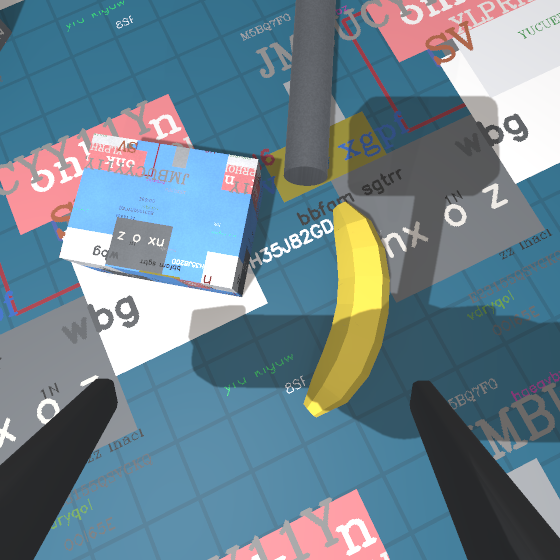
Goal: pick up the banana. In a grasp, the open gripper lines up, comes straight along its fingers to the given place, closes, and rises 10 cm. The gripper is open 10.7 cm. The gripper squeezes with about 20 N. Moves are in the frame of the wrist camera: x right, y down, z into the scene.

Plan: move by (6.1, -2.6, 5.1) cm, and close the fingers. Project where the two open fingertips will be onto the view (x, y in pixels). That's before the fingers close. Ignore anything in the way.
(281, 309) and (495, 309)

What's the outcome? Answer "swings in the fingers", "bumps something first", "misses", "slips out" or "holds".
holds

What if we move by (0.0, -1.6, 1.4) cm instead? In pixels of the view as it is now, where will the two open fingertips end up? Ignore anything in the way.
(132, 341) and (397, 343)
